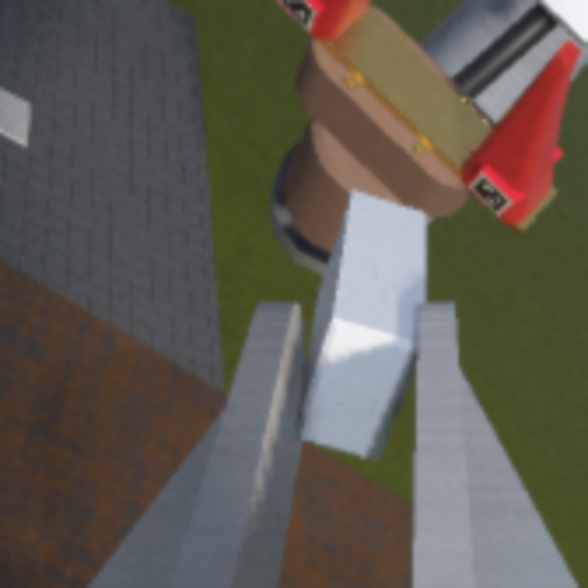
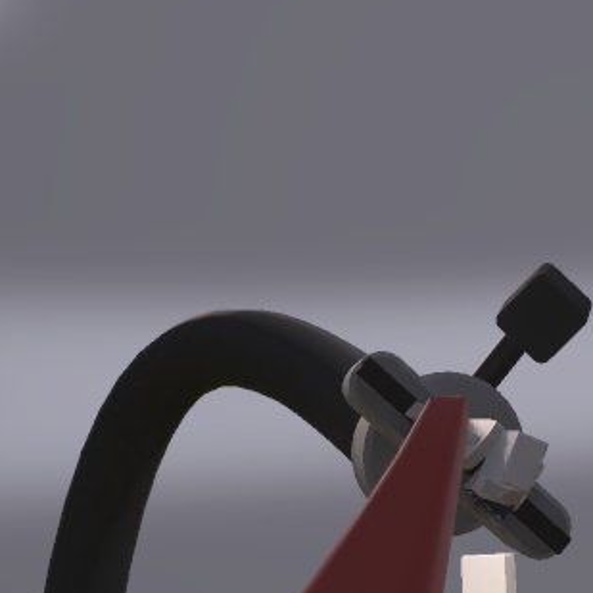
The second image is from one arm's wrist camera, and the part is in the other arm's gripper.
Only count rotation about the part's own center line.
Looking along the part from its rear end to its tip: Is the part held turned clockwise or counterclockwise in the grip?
clockwise

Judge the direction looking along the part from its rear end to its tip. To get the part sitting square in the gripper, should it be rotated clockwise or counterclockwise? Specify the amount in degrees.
19° counterclockwise

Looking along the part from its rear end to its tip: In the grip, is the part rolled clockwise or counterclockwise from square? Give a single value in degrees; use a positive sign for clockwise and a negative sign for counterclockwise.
19
